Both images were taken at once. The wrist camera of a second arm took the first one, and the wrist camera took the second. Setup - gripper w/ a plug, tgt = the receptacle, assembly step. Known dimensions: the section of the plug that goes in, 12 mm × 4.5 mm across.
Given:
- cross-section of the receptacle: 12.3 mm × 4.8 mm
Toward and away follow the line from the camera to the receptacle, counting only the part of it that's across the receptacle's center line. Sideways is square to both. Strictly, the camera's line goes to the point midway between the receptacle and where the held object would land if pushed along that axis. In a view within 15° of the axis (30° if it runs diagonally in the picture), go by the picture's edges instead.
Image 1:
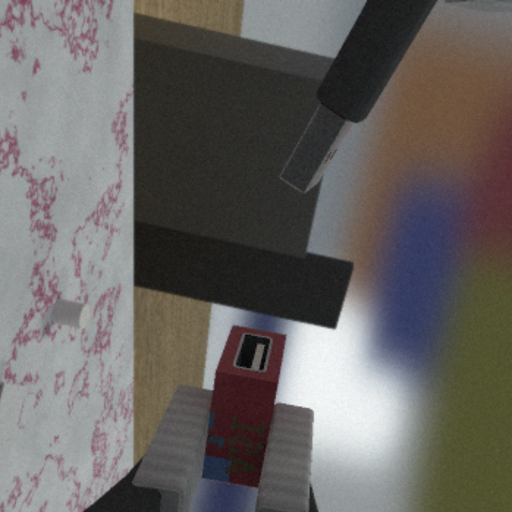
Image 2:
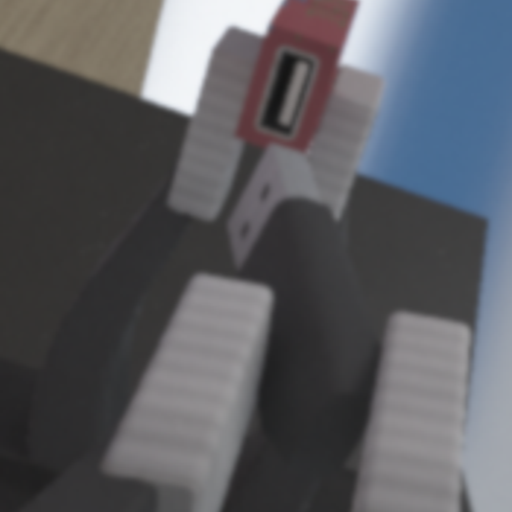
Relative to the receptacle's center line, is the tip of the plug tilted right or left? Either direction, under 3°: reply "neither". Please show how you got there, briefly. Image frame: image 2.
Tip at (265, 189)
30 mm back along its center line: (312, 359)
If it were straight, that would be at (204, 331)
The difference has a component of 111.4 px right
At about 10.74 px/mm, that's 111.4 / 10.74 = 10.4 mm
Its back end leans asin(10.4 / 30) = 20° that way, so its tip points left
Answer: left

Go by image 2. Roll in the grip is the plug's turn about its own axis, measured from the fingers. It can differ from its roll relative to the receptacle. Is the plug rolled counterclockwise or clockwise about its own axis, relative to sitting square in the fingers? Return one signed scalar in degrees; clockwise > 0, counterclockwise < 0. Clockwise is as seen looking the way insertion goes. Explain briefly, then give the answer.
Across its tip, its midline runs from (247, 183) to (283, 194)
Square in the fingers, that would run from (246, 189) to (285, 189)
So it's rolled about 19° clockwise
Answer: 19

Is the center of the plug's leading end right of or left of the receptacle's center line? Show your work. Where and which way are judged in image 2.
Tip at (265, 189), receptacle at (286, 94)
Gap along the axis ≈ 30.7 mm
Pushed straight in, it lands at (307, 92)
Its miss has a component of 18.5 px right
Scale that way ≈ 7.29 px/mm
Offset = 18.5 / 7.29 = 2.5 mm
Answer: right

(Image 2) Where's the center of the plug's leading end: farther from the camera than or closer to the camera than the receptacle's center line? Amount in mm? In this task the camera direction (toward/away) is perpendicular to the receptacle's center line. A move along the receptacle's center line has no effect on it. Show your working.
Image 2: tip at (265, 189), receptacle at (286, 94)
Image 1: tip at (299, 180), receptacle at (253, 351)
Let g be the gap along the axis, d the offset away from image 2's camera, and s the offset to the right in image 2
s ≈ 2.5 mm
In image 2 it looks 11.0 mm out along the axis: 0.4 g + 0.91 d - 0.02 s = 11.0
In image 1 it looks 27.5 mm out along the axis: 0.88 g - 0.47 d - 0.07 s = 27.5
Solving: g = 30.7 mm, d = -1.4 mm
Answer: closer, 1.4 mm

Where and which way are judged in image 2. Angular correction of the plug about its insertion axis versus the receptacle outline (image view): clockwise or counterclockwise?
counterclockwise

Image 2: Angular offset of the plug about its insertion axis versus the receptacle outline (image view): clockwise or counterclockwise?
clockwise
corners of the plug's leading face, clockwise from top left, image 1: (278, 177), (295, 168), (318, 183), (303, 194)
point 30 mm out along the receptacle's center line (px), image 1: (281, 183)
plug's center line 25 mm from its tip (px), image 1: (391, 21)
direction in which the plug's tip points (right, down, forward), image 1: [-0.50, 0.74, 0.45]
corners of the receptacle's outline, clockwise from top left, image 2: (282, 48), (316, 60), (290, 137), (258, 126)
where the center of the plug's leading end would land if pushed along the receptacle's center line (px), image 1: (269, 351)
